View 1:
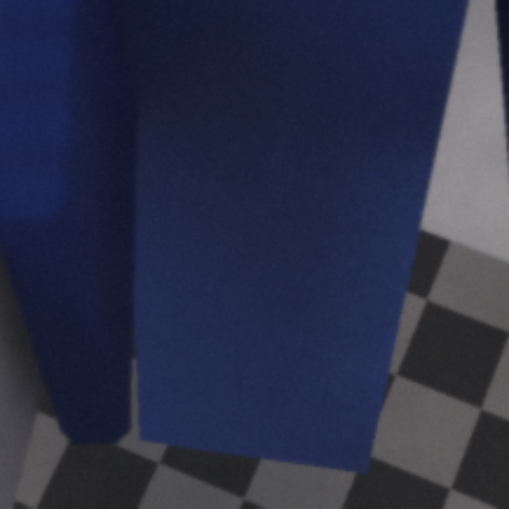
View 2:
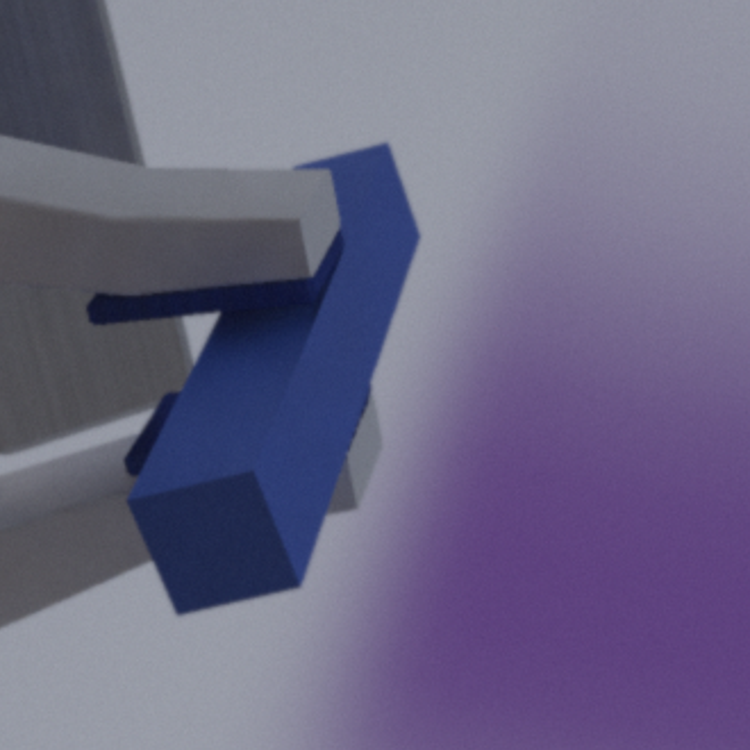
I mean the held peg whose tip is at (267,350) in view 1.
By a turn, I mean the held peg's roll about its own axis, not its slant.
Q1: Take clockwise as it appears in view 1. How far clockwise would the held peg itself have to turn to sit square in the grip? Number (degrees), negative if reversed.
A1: -8.3
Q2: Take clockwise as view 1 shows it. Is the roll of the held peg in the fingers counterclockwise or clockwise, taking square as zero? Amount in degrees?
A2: Clockwise, 8.3 degrees
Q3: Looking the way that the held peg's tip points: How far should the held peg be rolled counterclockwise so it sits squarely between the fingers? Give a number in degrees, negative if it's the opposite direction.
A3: 8.3
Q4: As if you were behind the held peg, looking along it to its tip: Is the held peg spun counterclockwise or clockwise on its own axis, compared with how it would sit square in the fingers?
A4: Clockwise
